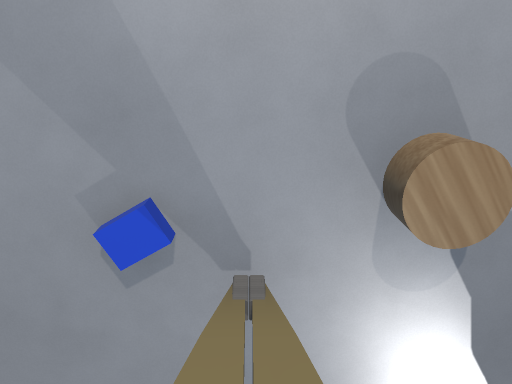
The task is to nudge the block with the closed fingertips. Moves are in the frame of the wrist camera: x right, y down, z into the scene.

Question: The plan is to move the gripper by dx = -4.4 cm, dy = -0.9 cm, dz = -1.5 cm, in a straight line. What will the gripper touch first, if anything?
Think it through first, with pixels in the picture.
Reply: Path of the gripper's tip: (248, 284) to (147, 271)
Height above the table: 0.7 cm to 1.7 cm
Nothing is in the way.
Answer: Nothing

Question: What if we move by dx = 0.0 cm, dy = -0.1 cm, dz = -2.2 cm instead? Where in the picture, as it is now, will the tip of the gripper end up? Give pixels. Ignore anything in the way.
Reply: (247, 293)

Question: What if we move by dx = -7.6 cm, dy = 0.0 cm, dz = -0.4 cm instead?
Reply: (85, 286)
